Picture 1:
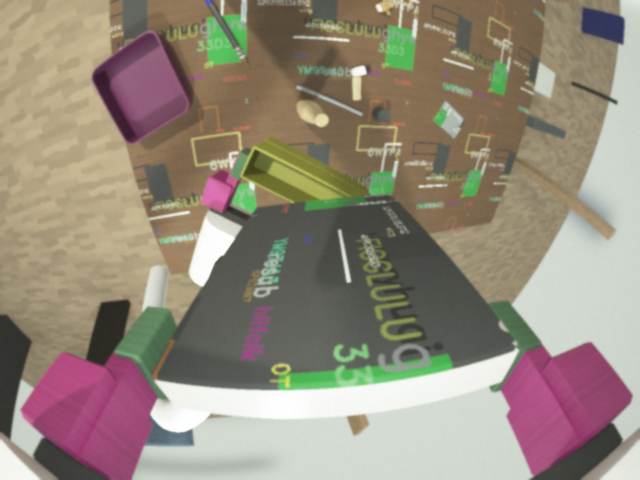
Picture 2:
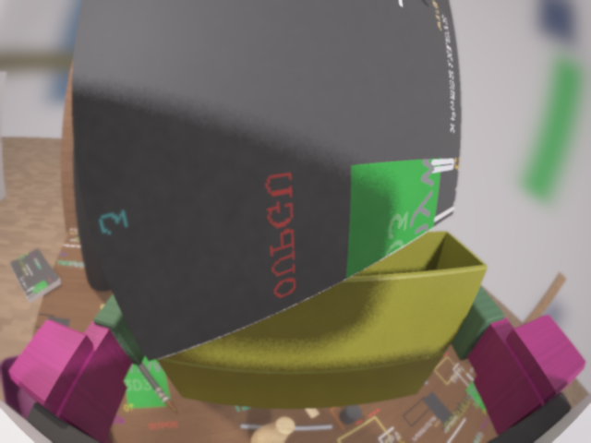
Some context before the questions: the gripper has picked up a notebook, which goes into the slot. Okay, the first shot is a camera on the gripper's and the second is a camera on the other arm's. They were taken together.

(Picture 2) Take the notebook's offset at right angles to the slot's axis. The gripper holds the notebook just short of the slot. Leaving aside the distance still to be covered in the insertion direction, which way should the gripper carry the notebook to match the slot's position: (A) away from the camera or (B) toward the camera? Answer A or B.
A
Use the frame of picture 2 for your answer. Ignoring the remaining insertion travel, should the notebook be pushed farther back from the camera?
Yes.
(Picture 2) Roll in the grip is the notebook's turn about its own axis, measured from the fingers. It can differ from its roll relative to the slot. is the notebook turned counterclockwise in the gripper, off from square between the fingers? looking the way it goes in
yes
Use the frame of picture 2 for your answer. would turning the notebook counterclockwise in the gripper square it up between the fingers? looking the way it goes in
no
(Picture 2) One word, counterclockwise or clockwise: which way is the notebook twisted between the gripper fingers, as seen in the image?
counterclockwise
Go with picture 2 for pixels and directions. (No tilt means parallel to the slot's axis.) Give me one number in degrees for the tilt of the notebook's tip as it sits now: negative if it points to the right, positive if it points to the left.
-2°
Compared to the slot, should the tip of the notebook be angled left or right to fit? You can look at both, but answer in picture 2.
Left.
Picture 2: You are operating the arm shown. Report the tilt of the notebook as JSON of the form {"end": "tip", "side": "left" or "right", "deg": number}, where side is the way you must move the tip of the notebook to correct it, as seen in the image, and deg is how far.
{"end": "tip", "side": "left", "deg": 2}
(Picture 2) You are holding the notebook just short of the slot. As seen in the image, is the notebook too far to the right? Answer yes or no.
Yes
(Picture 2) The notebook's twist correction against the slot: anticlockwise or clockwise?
The twist correction is clockwise.
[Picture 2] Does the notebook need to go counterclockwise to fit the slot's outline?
No
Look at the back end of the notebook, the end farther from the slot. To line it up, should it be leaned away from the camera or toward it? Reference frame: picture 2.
Toward it
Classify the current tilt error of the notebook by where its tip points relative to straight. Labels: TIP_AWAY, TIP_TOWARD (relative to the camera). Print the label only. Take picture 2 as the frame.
TIP_TOWARD
